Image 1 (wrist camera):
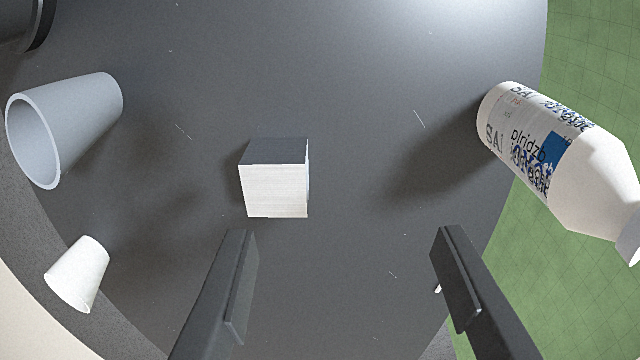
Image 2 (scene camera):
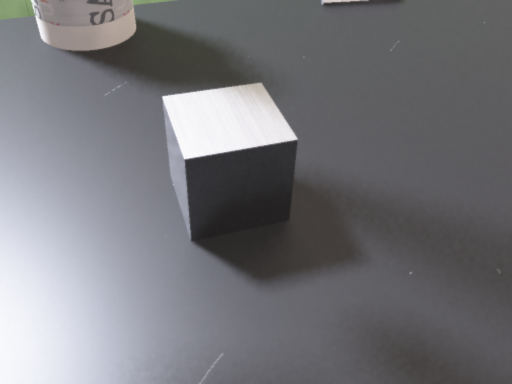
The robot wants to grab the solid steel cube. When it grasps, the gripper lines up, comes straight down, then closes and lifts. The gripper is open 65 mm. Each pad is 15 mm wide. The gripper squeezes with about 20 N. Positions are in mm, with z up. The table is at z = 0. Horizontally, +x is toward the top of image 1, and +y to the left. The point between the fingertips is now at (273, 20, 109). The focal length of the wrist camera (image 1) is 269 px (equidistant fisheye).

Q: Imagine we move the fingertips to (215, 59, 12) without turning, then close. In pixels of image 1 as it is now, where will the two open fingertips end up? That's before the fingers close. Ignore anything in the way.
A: (241, 204) and (323, 204)

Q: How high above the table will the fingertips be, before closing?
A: 12 mm

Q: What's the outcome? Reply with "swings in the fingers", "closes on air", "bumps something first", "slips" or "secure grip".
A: closes on air

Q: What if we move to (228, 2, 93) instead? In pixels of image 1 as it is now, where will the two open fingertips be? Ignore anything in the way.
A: (311, 282) and (431, 276)

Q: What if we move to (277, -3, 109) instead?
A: (320, 237) and (486, 228)

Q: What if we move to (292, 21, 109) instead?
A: (246, 204) and (445, 201)

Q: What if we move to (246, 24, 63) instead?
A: (272, 218) and (389, 216)

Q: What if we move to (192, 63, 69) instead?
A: (225, 281) and (319, 284)

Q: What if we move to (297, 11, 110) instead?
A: (275, 192) and (475, 189)

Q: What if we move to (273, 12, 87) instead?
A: (285, 207) and (433, 204)
